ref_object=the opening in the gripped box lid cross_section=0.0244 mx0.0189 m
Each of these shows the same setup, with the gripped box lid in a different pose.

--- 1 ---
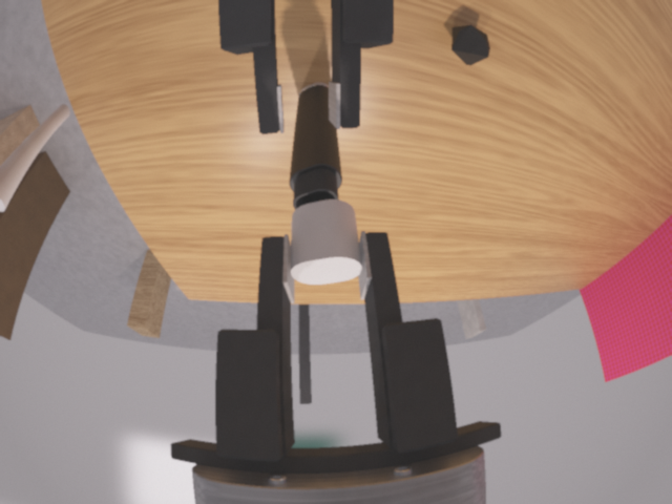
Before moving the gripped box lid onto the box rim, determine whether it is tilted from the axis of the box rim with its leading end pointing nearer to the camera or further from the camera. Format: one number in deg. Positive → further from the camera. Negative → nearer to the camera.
-3
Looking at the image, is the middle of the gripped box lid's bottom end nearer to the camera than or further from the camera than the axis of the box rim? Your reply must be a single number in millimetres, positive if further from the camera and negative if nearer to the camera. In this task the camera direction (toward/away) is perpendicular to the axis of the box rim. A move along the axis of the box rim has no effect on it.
-9.1
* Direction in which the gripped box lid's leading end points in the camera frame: [-0.06, -0.87, 0.49]

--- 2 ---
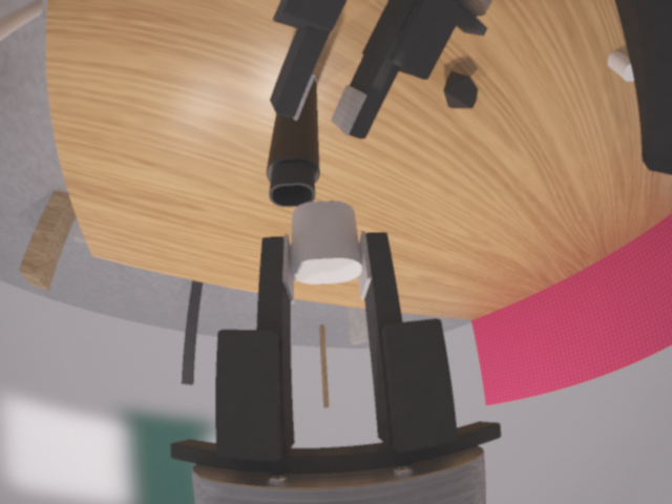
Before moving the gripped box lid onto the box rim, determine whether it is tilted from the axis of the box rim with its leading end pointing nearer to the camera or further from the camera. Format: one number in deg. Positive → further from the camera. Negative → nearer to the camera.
0
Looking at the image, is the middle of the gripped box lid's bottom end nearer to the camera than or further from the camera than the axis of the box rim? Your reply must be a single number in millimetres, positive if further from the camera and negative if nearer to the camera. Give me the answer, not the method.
-6.6
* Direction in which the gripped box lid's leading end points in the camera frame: [-0.07, -0.87, 0.49]

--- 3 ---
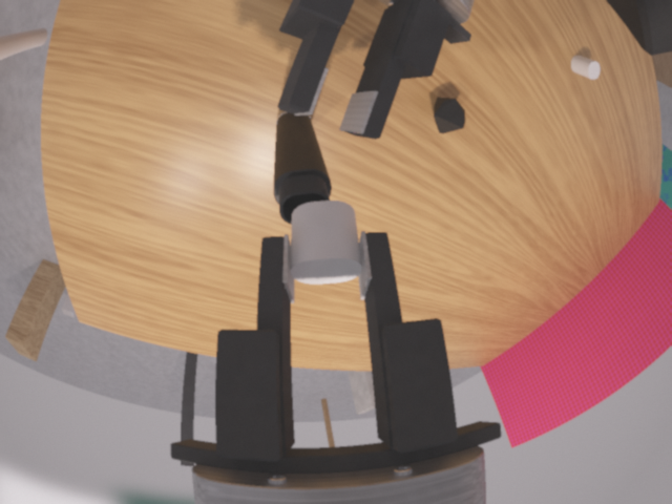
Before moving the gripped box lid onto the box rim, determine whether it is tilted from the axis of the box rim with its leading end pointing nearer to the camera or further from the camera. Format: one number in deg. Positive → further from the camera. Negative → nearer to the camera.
-15
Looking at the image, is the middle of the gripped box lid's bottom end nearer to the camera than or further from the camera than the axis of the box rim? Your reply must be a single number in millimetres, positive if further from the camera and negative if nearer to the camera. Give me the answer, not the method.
2.7
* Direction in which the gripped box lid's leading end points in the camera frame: [-0.06, -0.87, 0.49]

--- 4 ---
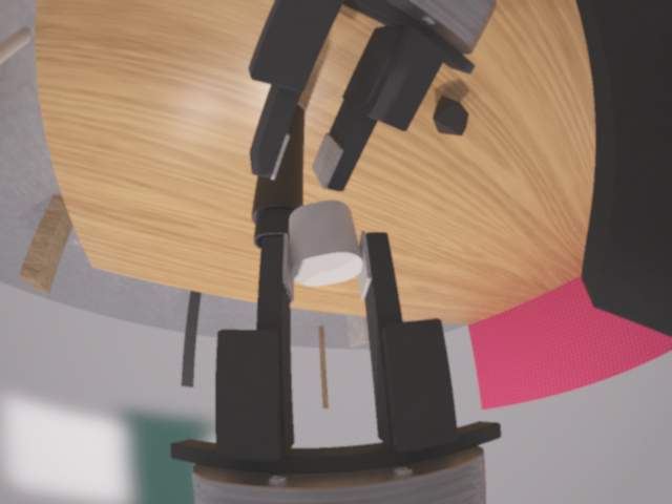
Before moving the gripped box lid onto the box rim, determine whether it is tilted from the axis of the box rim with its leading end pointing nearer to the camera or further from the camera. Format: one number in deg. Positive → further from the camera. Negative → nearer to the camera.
6
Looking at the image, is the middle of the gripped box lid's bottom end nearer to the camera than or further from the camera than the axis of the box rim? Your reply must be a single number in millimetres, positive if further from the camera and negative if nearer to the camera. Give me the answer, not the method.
-24.4
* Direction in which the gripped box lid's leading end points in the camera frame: [-0.13, -0.81, 0.57]

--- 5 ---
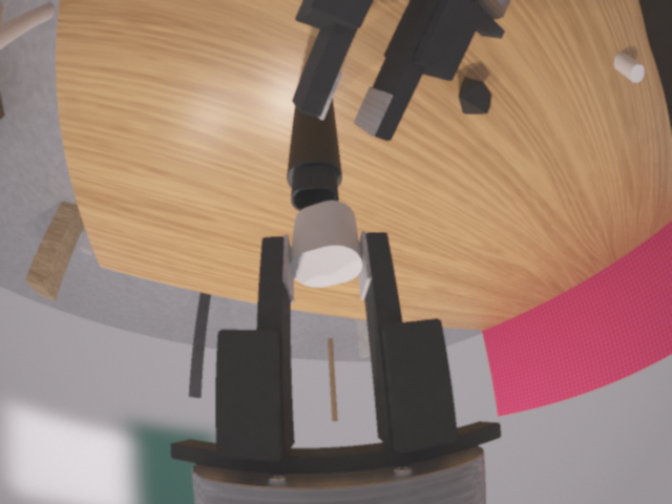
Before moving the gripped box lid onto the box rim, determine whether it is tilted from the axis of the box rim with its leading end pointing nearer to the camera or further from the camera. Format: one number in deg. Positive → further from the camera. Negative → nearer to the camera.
11
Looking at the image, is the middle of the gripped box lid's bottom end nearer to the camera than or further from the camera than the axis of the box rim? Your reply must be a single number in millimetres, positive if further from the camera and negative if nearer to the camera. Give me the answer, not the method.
0.2
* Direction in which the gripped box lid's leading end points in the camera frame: [-0.04, -0.73, 0.69]
